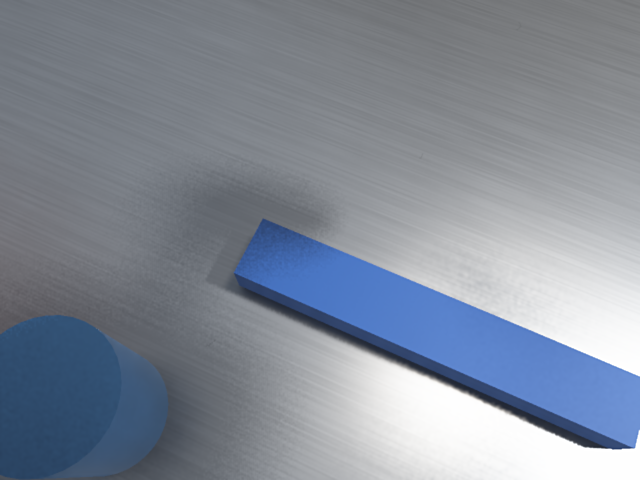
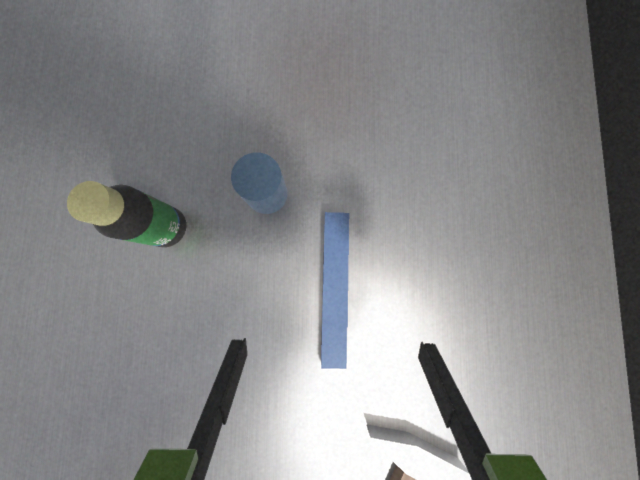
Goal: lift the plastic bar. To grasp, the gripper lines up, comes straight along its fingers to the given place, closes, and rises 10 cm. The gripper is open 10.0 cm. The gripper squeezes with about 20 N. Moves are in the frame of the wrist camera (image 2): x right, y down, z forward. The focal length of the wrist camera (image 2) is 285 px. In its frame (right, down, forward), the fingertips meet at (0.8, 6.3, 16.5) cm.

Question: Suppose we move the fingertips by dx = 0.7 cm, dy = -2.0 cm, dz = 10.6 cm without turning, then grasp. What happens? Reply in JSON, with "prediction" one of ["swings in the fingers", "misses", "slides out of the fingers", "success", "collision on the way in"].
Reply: {"prediction": "success"}

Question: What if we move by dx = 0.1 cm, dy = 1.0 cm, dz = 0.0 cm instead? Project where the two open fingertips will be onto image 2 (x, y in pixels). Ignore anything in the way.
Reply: (248, 363) and (420, 366)

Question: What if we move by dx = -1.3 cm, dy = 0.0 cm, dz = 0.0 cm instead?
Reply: (224, 346) and (396, 349)

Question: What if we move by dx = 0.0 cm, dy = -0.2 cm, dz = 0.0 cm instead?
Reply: (246, 342) and (418, 345)

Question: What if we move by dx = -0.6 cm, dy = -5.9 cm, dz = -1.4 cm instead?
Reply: (228, 245) and (415, 249)
